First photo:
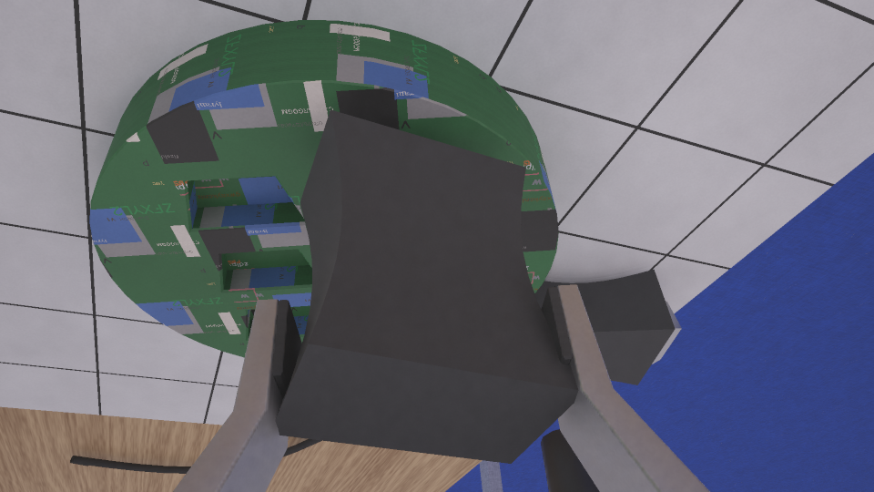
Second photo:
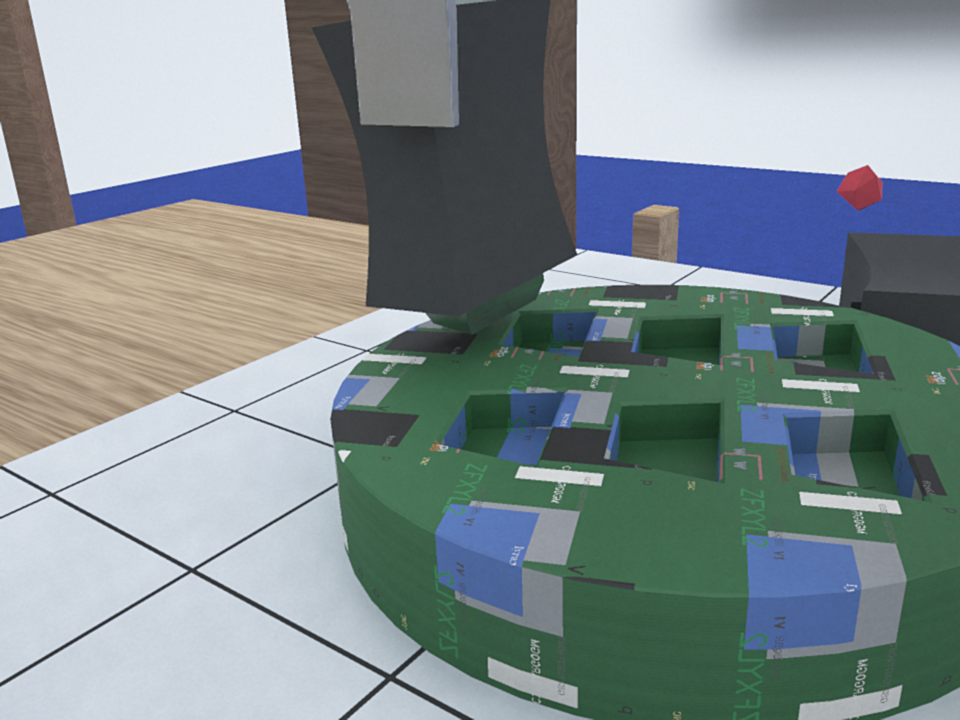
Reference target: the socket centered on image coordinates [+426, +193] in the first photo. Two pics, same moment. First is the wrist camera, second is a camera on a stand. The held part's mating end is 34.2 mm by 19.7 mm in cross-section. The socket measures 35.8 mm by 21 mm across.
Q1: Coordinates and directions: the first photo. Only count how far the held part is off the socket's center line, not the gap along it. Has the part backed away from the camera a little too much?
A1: No

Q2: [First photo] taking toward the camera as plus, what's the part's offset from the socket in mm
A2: +17.9 mm

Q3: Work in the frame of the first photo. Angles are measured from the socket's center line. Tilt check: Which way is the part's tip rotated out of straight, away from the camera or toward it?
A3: The tip is rotated 6.0° away from the camera.

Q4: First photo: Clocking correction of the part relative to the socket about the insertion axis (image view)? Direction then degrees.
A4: CCW 23.5 deg

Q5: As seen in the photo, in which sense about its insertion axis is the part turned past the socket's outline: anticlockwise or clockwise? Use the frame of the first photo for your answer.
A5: clockwise

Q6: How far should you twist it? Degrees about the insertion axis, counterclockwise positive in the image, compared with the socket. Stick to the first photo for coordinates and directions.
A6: +23.5

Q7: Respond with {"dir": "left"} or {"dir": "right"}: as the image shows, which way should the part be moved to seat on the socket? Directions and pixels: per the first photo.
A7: {"dir": "right"}
